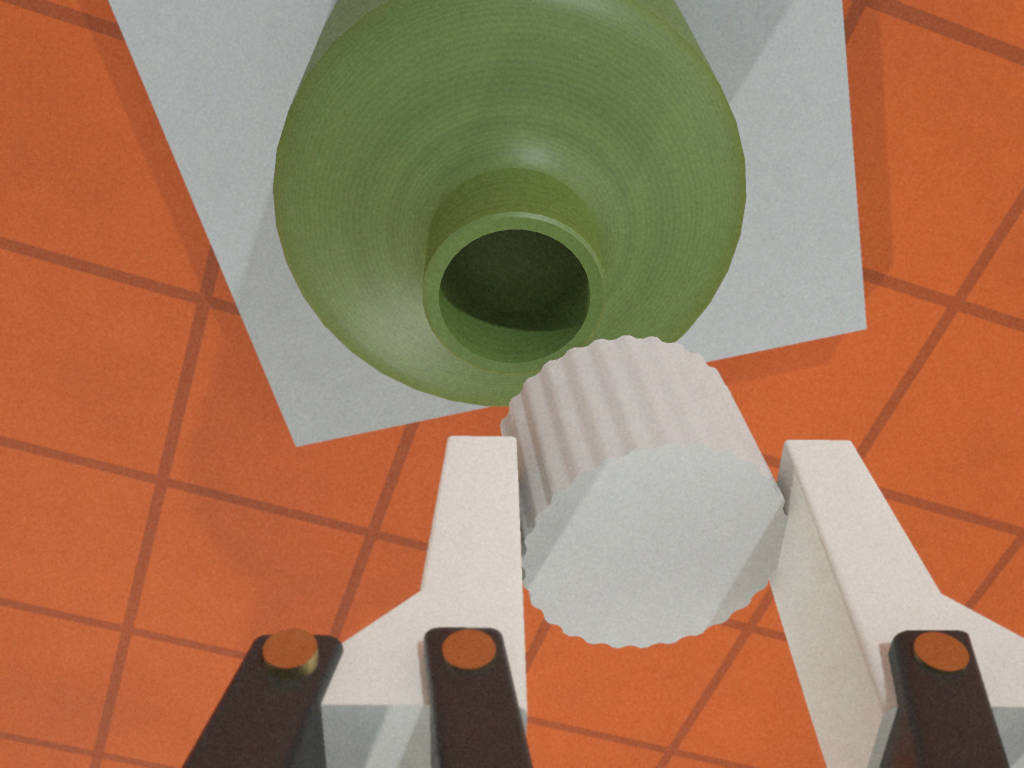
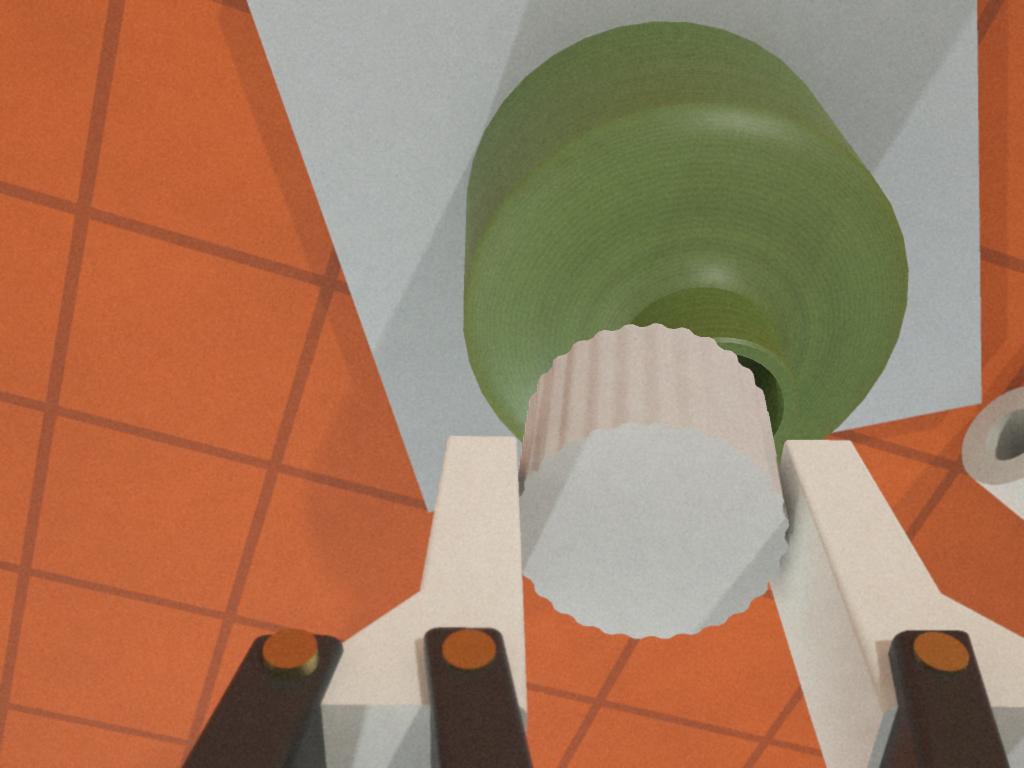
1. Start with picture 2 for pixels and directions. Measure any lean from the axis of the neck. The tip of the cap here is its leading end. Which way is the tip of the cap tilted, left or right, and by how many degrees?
Right, 6 degrees

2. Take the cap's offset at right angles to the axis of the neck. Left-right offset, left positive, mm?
9 mm

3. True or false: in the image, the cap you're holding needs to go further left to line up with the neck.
False

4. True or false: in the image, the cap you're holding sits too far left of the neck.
True

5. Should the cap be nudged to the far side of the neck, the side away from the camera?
Yes

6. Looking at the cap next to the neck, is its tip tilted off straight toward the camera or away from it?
Its tip is tilted off away from the camera.

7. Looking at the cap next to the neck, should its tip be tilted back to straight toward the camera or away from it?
Its tip should be tilted back toward the camera.
